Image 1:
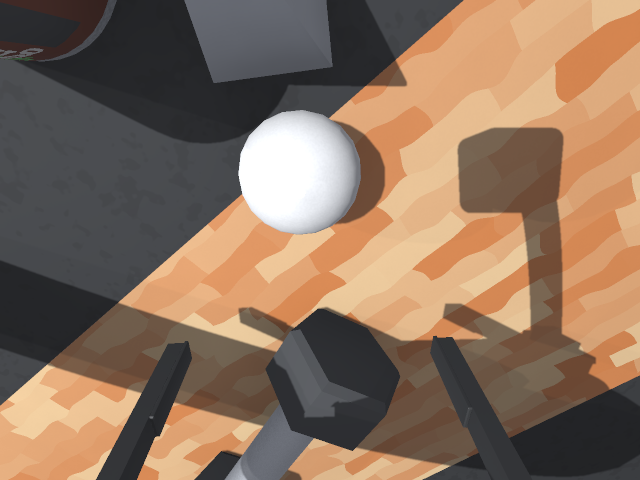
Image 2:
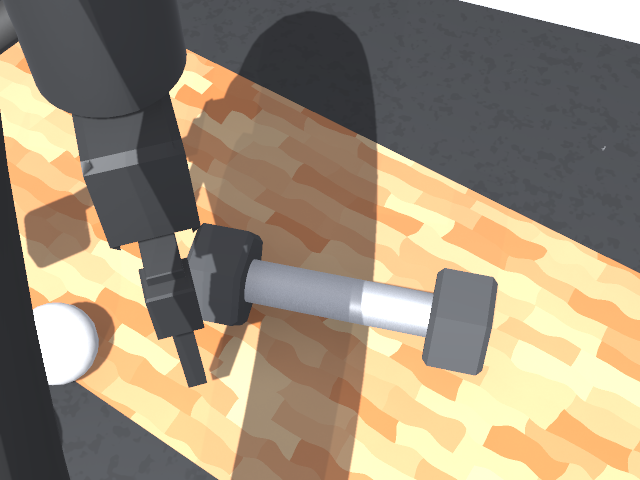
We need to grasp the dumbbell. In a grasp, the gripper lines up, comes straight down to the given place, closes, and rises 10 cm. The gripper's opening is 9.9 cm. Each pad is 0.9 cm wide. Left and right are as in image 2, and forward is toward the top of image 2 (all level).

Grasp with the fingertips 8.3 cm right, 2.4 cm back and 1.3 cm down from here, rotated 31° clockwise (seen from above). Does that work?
Yes.
